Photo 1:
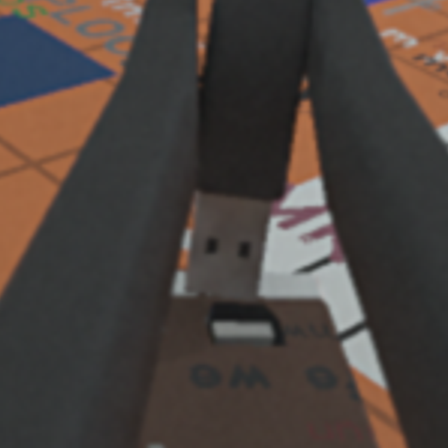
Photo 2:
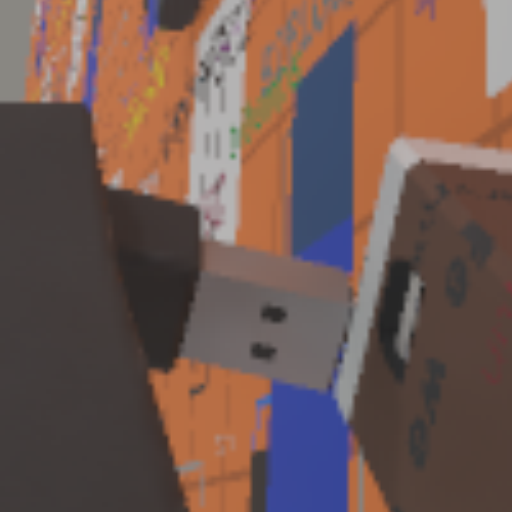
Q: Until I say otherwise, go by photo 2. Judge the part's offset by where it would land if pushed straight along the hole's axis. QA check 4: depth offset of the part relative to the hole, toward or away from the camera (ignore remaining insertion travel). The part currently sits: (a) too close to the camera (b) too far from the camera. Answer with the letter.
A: b
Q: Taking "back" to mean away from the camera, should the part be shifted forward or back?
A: forward
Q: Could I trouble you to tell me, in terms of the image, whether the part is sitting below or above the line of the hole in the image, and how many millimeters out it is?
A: Below, 1 mm
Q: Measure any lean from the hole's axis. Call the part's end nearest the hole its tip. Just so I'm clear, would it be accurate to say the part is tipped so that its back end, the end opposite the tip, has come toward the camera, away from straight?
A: No
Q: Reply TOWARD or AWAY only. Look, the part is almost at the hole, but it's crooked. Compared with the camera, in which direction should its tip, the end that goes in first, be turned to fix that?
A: AWAY
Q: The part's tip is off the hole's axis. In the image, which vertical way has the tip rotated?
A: Down
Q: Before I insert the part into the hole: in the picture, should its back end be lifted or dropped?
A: Dropped
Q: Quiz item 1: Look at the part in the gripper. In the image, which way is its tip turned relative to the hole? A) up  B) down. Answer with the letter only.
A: B
